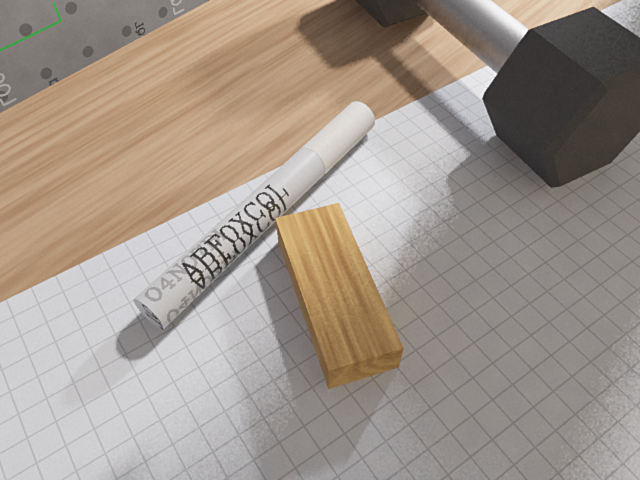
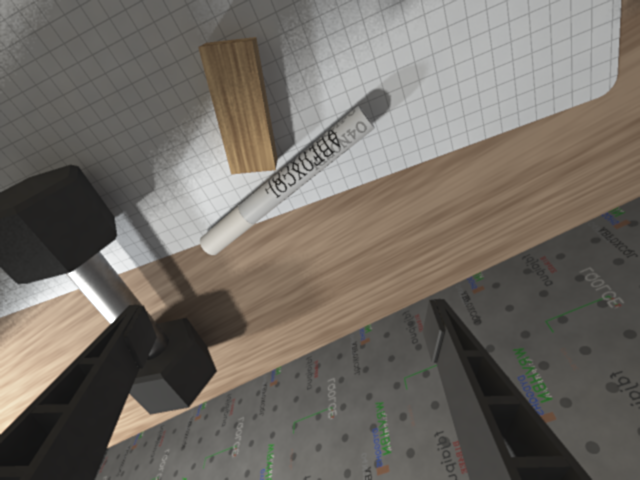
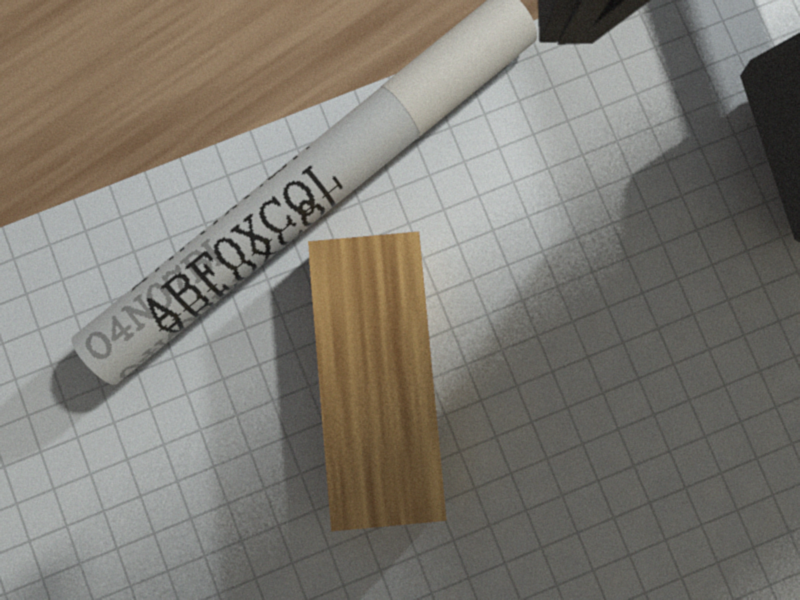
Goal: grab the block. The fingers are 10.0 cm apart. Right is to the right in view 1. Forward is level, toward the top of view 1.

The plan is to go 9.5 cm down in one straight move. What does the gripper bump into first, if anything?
Nothing
